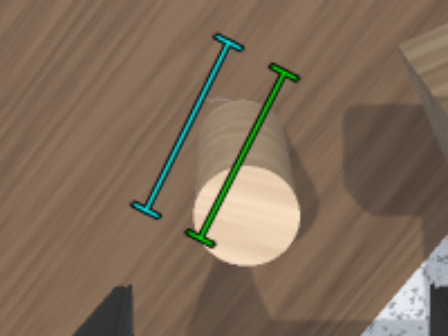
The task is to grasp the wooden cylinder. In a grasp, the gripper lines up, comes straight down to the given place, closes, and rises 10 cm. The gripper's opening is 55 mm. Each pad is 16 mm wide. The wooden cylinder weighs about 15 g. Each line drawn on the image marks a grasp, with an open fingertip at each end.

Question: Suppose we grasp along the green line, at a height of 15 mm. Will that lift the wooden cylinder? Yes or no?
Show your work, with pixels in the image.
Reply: Open fingertips: (200, 238) and (284, 72)
Way in: clear.
The fingers overlap it by 32 mm from their tips.
Width at the pads: 25 mm
Once gripped, the pads press on it head-on.
Weight: about 15 g
Center of mass: (244, 175), 1 mm horizontally from the middle of where it's gripped
The pads can hold that.
Answer: Yes
